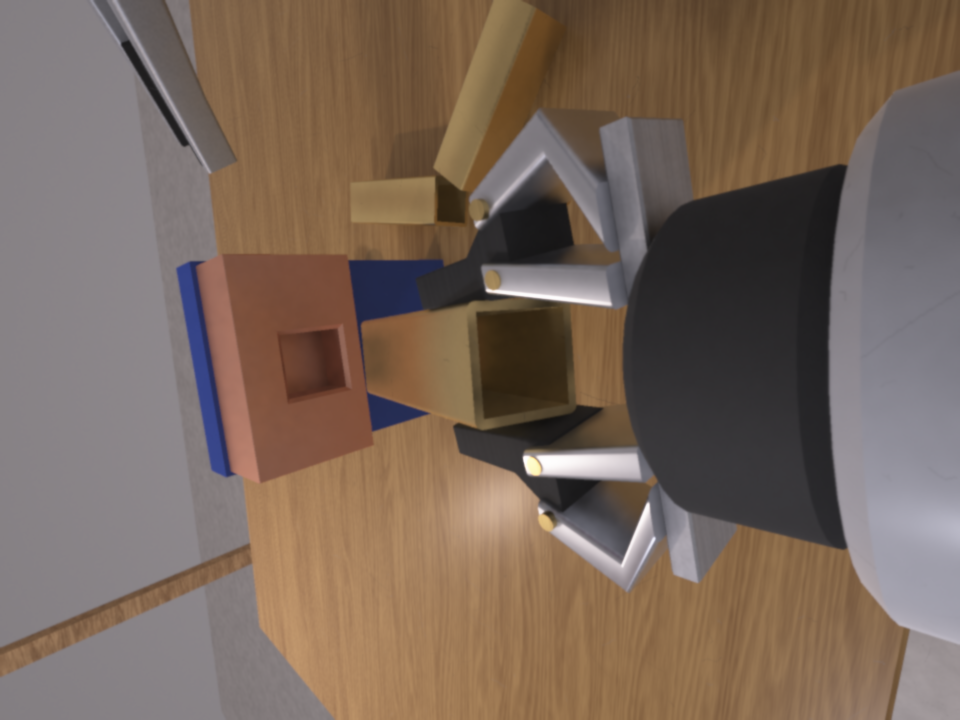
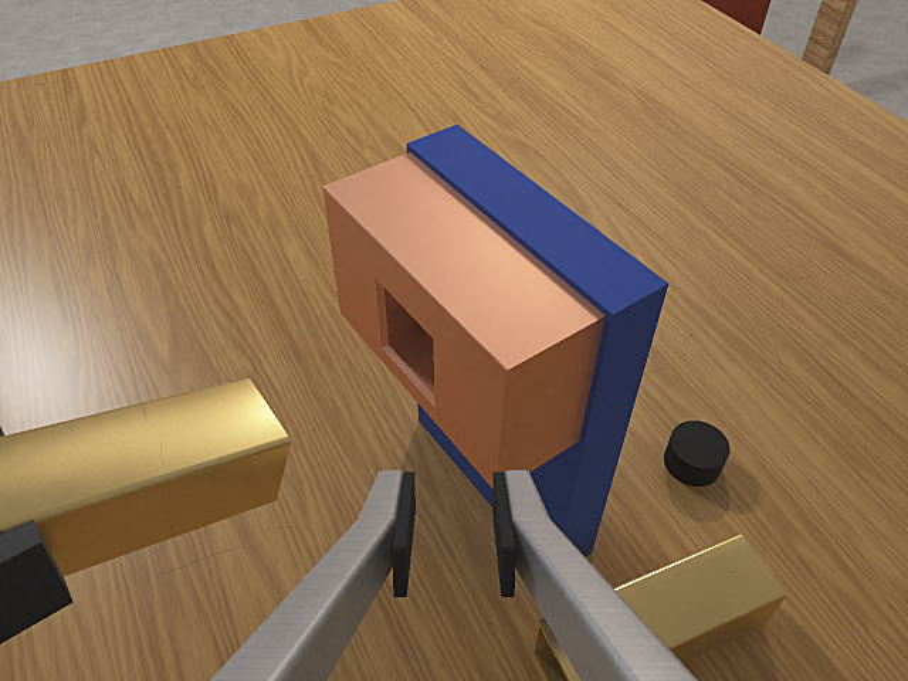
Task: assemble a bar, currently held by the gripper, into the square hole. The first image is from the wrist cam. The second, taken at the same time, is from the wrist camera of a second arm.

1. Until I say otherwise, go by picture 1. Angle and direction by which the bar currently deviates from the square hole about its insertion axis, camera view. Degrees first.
3° clockwise
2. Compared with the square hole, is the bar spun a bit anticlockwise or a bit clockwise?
clockwise
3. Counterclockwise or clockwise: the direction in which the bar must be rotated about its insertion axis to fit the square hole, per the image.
counterclockwise
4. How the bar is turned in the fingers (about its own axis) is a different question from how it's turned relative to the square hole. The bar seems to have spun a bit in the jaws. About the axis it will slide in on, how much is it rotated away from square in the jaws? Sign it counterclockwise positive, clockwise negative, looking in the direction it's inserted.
-11°
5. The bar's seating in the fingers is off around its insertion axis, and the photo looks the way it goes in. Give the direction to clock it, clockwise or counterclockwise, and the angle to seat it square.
counterclockwise, 11°
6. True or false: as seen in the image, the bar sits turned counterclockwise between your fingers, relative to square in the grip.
False
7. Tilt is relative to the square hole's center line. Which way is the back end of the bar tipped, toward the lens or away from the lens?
Toward the lens
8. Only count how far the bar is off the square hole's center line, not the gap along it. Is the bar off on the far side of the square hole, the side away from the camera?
Yes
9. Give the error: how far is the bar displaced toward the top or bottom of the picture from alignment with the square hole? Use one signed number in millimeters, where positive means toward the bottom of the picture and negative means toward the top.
-3 mm
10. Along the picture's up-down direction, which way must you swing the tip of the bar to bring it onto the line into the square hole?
Downward
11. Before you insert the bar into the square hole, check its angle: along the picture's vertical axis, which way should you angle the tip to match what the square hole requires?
Down
